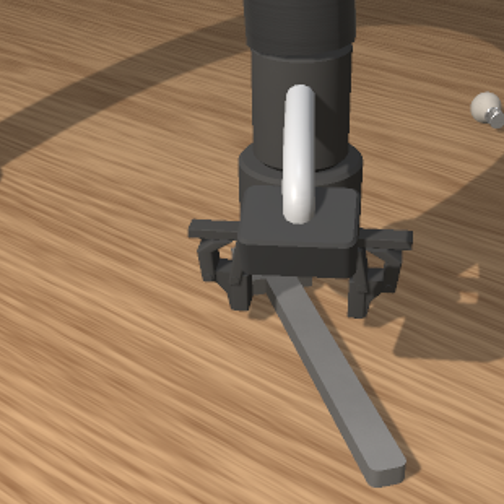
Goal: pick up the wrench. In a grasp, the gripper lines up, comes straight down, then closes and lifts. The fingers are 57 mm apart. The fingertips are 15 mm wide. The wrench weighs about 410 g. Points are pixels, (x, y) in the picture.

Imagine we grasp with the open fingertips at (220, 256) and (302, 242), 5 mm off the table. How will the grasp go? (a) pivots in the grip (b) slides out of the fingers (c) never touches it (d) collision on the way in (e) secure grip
a
